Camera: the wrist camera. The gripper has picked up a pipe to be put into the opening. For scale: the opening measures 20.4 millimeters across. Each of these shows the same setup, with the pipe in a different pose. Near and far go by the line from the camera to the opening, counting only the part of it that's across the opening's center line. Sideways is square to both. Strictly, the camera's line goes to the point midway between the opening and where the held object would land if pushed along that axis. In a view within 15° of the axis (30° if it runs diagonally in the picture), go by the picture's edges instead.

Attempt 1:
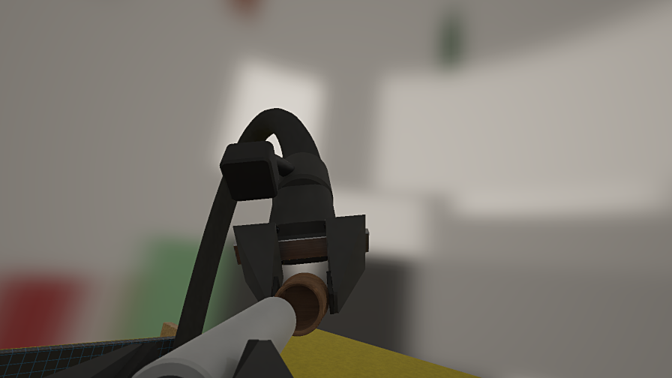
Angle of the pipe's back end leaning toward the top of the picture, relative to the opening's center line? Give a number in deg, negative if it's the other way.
+2

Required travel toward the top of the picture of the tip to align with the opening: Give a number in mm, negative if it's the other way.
+1

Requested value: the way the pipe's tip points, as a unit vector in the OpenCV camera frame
[0.03, 0.22, 0.98]

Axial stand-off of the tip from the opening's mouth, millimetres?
Can't tell exactly from nearly end-on: probably 8 to 23 mm. A side view would settle it.

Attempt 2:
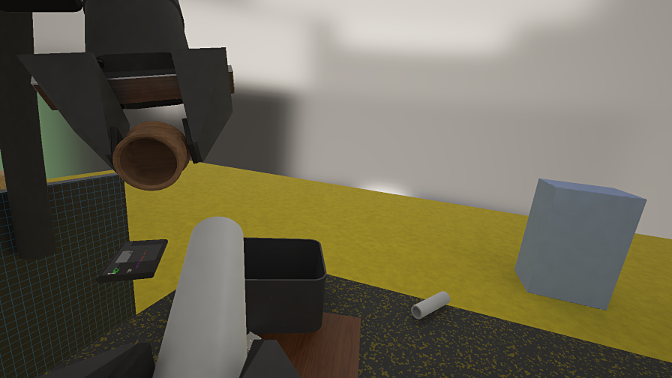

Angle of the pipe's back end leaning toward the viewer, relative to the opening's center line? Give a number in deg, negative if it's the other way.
-3

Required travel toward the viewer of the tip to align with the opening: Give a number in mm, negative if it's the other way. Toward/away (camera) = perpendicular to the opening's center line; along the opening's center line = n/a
+13

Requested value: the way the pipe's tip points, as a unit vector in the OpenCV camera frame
[-0.30, -0.39, 0.87]

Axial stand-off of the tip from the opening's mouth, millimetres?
30 mm

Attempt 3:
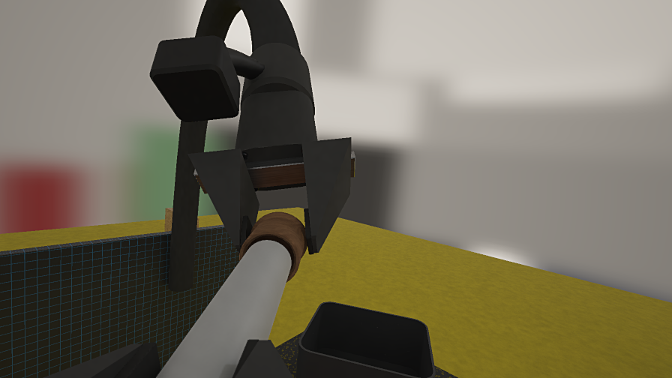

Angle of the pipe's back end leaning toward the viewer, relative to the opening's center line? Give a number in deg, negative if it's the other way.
0

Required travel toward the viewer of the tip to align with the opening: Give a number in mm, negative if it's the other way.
0

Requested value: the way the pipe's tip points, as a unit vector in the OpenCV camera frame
[-0.01, -0.20, 0.98]

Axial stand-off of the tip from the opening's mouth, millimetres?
2 mm
